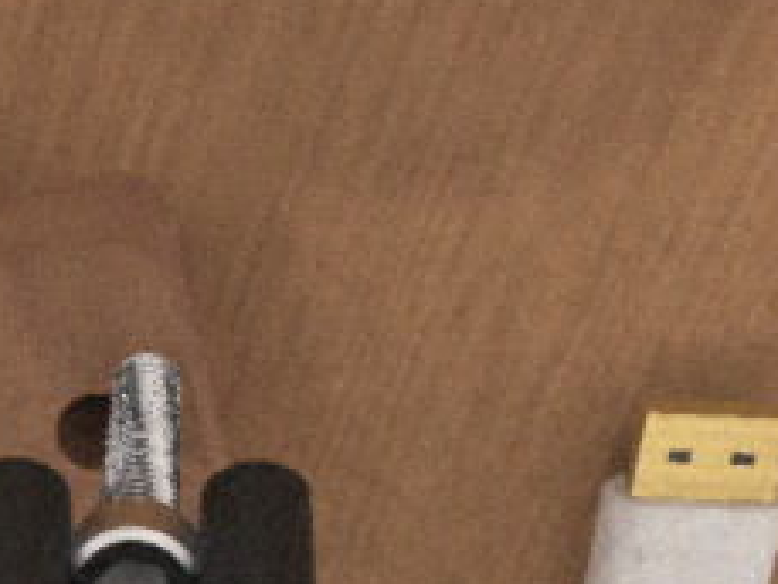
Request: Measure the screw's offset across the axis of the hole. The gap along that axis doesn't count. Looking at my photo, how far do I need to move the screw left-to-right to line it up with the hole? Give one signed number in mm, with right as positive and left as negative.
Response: -4.1 mm
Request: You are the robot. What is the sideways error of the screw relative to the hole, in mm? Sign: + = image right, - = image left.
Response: +4.1 mm
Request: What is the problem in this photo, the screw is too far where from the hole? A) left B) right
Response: B
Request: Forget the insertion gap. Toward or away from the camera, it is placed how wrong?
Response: Too much toward the camera
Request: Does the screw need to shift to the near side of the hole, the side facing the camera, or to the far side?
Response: far
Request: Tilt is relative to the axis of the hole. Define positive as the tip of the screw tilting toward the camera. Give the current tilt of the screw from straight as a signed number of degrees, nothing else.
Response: 2
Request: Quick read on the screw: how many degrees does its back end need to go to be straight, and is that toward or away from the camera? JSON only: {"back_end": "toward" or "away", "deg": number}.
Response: {"back_end": "toward", "deg": 2}
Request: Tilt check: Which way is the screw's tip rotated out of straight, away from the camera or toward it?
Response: The tip is rotated 2° toward the camera.
